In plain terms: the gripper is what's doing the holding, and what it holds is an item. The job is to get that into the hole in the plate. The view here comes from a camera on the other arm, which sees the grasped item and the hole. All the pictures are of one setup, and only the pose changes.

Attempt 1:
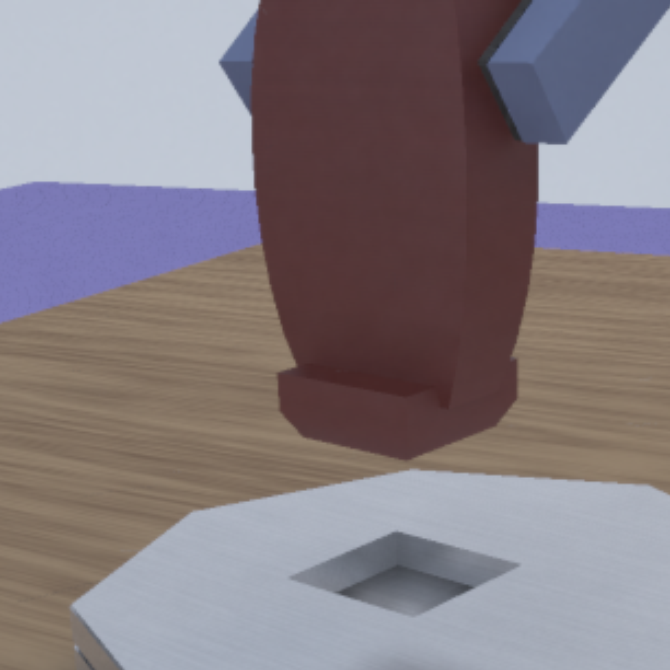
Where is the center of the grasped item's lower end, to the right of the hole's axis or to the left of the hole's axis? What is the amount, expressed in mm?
0.0 mm
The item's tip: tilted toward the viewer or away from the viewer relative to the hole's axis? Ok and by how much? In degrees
0°
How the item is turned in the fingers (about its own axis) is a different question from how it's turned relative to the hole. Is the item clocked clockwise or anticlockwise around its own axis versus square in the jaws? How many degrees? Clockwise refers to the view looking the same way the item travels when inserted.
0°

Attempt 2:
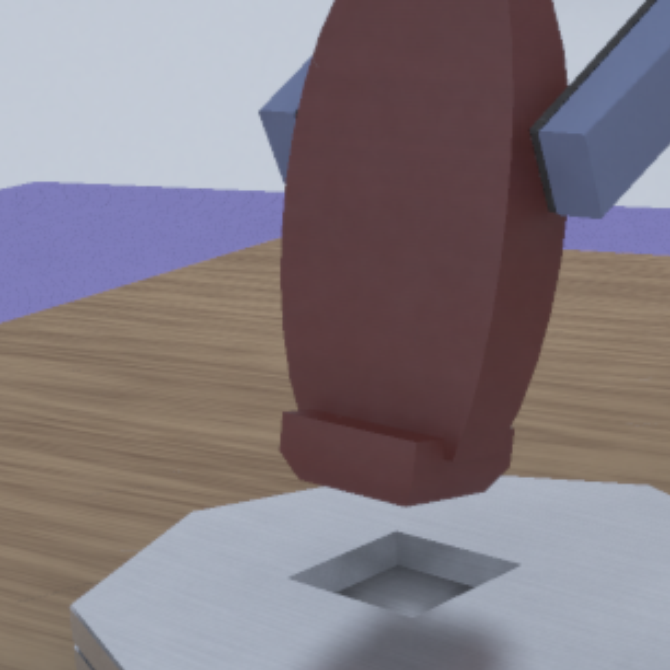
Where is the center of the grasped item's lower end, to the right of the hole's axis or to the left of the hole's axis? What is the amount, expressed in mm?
Left, 1.3 mm
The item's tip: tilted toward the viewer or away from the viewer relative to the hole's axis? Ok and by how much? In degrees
Toward, 7°
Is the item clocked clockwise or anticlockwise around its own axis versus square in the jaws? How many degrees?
Clockwise, 1°

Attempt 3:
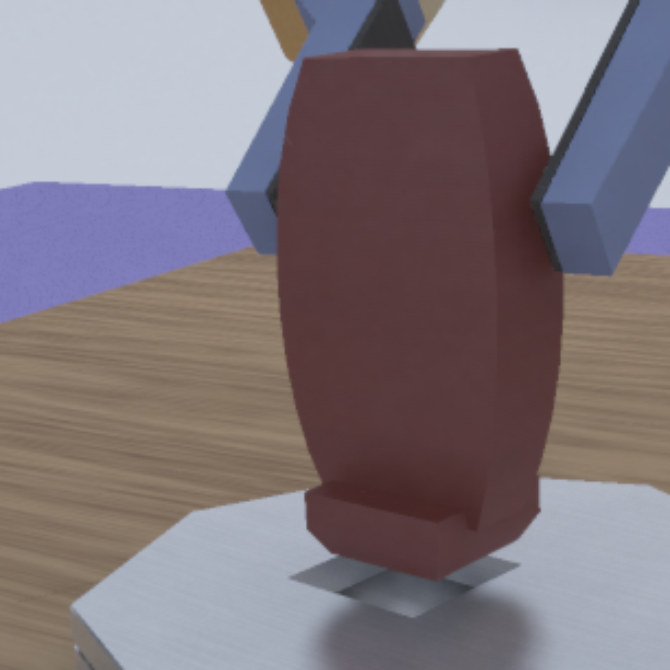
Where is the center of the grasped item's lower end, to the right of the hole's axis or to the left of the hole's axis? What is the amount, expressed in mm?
Right, 3.1 mm
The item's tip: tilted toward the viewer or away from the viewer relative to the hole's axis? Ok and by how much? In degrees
0°
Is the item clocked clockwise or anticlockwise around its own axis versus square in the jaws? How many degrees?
Clockwise, 9°

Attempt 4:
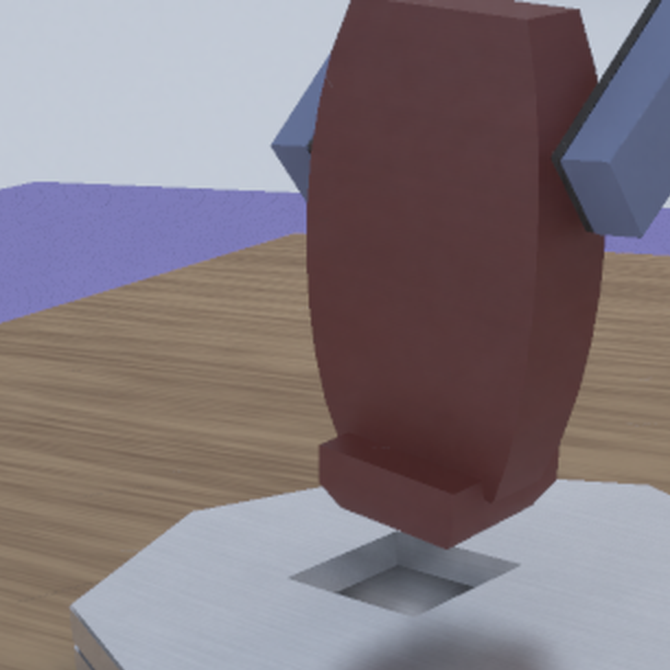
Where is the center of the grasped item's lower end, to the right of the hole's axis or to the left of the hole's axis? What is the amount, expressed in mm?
Right, 4.9 mm
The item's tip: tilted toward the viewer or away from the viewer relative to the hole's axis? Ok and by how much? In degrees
Away, 6°
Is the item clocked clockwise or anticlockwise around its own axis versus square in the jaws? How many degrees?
0°

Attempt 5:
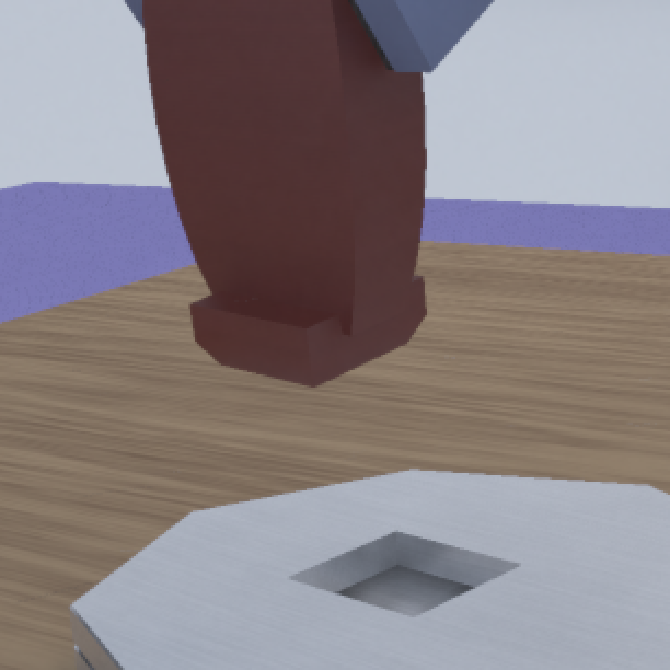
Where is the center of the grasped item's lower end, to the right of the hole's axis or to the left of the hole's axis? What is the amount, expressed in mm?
Left, 12.0 mm
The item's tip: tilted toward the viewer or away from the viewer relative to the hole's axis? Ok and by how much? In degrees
Away, 6°
